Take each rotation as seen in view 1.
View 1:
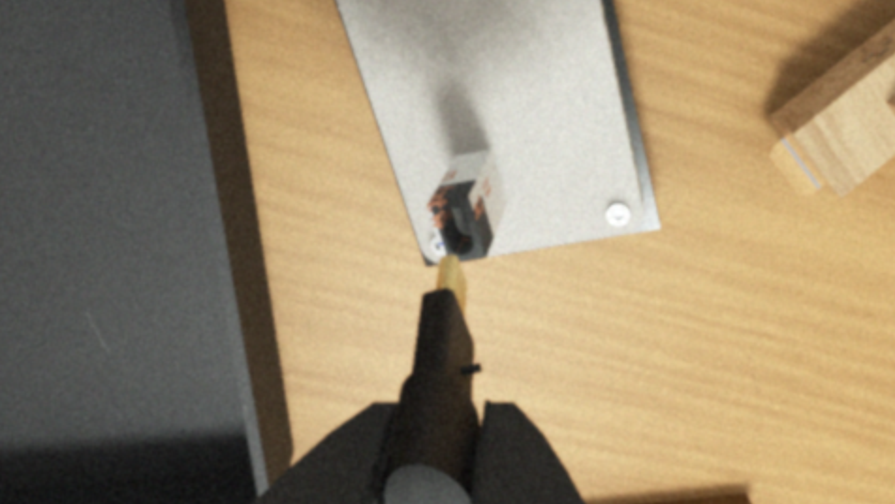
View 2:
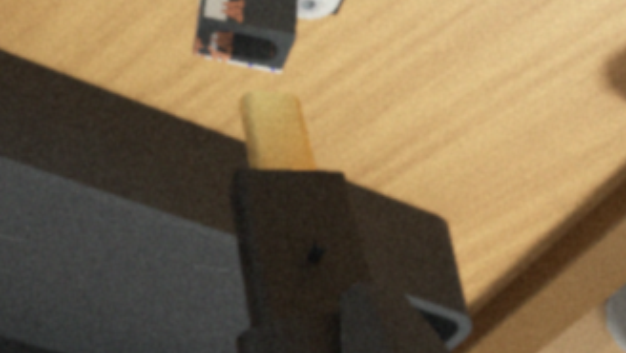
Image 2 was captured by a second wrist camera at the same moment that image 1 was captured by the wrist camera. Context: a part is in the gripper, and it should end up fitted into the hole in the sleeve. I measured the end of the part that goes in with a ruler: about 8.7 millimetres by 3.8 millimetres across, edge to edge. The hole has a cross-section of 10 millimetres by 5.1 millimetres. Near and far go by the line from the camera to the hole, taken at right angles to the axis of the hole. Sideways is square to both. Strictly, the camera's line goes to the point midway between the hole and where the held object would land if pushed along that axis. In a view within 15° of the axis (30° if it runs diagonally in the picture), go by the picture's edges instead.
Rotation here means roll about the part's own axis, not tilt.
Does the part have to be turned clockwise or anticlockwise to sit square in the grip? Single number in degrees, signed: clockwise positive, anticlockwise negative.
+12
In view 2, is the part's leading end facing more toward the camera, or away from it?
Away
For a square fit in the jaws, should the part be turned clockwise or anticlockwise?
Clockwise
